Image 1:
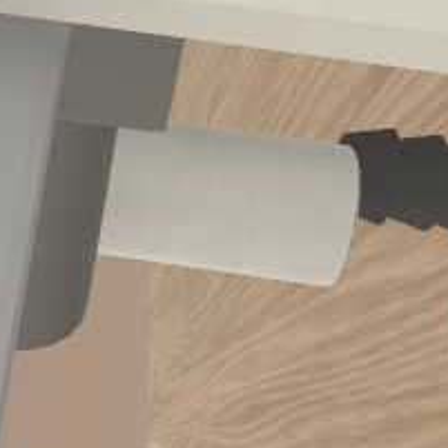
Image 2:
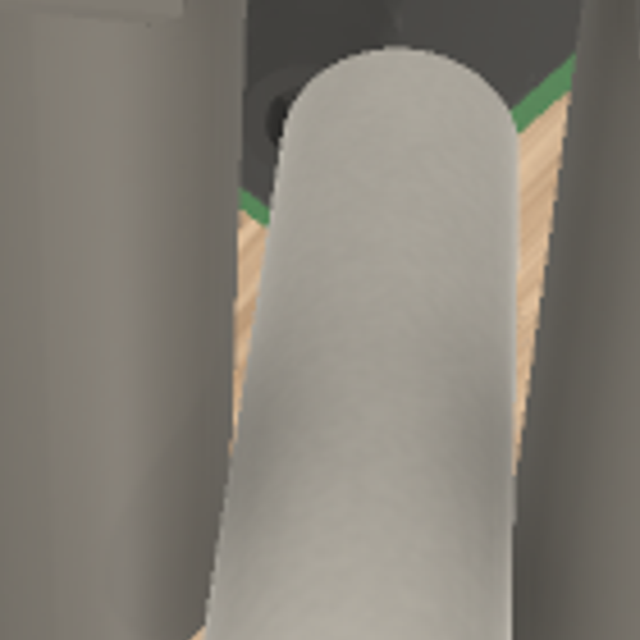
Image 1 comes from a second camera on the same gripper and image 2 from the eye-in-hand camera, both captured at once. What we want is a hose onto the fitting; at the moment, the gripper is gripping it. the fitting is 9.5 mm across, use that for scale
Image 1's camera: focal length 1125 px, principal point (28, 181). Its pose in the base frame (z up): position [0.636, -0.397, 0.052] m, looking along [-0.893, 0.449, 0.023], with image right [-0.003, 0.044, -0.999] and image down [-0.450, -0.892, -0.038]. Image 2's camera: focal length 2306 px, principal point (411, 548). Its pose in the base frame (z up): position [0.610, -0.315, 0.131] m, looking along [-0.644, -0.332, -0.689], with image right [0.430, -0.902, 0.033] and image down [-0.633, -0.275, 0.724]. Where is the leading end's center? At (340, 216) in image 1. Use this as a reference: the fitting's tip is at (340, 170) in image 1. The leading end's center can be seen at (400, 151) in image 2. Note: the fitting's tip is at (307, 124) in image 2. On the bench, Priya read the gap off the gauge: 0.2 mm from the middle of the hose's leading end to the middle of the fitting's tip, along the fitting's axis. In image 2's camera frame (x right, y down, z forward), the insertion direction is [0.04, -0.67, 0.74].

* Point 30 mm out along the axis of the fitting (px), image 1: (33, 127)
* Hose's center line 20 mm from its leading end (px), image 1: (128, 186)
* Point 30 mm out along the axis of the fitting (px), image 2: (257, 471)
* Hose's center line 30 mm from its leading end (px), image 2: (370, 501)
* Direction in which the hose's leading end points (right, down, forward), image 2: [0.04, -0.67, 0.74]
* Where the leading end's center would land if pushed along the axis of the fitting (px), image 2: (400, 149)
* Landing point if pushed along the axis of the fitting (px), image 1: (341, 216)
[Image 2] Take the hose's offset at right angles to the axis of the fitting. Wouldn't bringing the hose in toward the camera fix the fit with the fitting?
Yes
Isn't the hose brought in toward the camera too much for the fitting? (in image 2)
No
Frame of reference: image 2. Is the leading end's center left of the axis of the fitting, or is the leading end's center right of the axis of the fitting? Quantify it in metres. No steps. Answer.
Right, 0.0054 m
